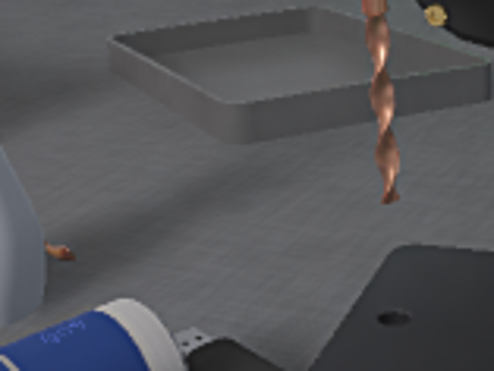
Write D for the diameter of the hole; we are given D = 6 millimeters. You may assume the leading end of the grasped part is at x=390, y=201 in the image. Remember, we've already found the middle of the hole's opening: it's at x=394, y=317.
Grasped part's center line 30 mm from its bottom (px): x=377, y=31
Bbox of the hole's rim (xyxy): [378, 310, 410, 325]
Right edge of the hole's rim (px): x=411, y=317
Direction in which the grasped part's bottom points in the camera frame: [0.11, 0.88, 0.46]

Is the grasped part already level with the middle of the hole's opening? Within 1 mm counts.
No
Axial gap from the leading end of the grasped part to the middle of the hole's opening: 22 mm
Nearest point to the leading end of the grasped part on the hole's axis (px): x=392, y=202
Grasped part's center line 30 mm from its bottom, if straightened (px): x=385, y=30
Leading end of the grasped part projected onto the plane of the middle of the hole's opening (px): x=392, y=316

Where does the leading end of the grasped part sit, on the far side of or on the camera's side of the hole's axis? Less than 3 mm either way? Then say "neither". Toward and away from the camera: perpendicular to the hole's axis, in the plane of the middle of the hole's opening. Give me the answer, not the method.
neither
